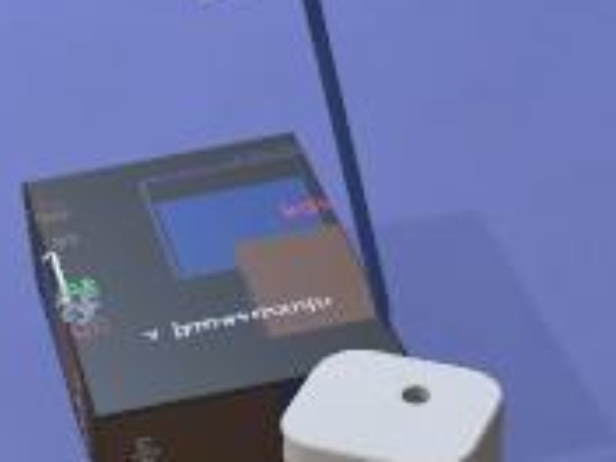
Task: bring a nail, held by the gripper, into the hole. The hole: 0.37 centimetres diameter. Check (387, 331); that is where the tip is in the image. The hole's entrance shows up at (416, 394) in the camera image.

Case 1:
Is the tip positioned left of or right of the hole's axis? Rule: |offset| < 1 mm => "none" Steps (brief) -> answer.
Tip at (387, 331), hole at (416, 394)
Gap along the axis ≈ 8.5 mm
Pushed straight in, it lands at (389, 384)
Its miss has a component of 26.9 px left
Scale that way ≈ 7.74 px/mm
Offset = 26.9 / 7.74 = 3.5 mm
So: left
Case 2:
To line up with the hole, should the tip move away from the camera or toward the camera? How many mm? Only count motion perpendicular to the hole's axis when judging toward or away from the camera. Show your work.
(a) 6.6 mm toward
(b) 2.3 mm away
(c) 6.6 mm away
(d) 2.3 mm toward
Tip at (387, 331), hole at (416, 394)
Gap along the axis ≈ 8.5 mm
Pushed straight in, it lands at (389, 384)
Its miss has a component of 10.4 px away from the camera
Scale that way ≈ 4.59 px/mm
Offset = 10.4 / 4.59 = 2.3 mm
So: d
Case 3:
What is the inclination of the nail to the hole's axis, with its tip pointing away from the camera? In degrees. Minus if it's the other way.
-9
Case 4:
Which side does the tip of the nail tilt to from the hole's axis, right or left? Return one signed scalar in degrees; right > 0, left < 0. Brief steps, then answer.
Tip at (387, 331)
30 mm back along its center line: (337, 114)
If it were straight, that would be at (382, 125)
The difference has a component of 45.4 px left
At about 8.36 px/mm, that's 45.4 / 8.36 = 5.4 mm
Its tail end leans asin(5.4 / 30) = 10° that way, so its tip points right
So: +10
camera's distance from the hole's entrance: 28.8 cm
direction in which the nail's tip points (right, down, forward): [0.27, 0.83, 0.49]
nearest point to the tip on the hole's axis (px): (415, 340)
